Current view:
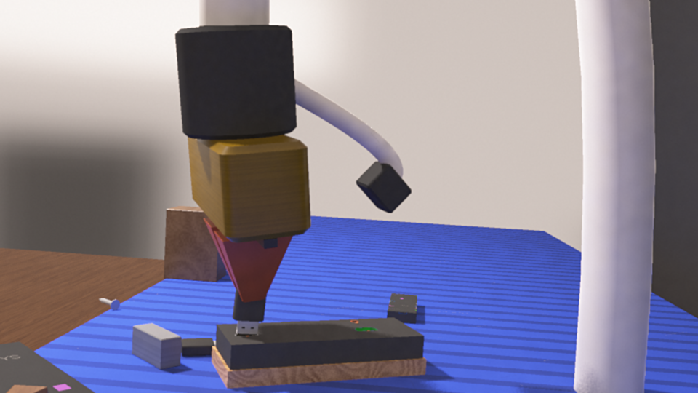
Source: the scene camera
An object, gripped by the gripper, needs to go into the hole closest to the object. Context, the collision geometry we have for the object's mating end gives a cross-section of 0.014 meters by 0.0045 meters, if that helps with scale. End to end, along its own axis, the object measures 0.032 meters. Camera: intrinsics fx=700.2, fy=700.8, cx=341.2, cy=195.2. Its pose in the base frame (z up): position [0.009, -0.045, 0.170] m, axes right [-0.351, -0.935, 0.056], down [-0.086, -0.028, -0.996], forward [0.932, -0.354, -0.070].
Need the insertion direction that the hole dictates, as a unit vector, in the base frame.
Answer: [0.00, 0.00, -1.00]
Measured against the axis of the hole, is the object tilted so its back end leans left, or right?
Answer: right
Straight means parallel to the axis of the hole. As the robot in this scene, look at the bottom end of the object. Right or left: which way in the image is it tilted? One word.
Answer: left
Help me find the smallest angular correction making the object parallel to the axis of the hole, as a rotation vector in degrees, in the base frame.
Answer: [-5, -2, 0]
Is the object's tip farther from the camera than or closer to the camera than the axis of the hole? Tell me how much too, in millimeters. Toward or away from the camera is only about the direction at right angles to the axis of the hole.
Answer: Can't tell exactly from this view: probably between 5.0 mm closer and 6.0 mm farther. A closer look or another angle would help.
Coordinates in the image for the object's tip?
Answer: [246, 333]
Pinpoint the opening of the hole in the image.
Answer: [246, 334]
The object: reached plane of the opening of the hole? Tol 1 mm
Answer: yes
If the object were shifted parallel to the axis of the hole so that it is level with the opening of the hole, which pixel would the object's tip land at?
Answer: [246, 334]
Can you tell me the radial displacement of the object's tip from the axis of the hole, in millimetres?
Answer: 0.1 mm
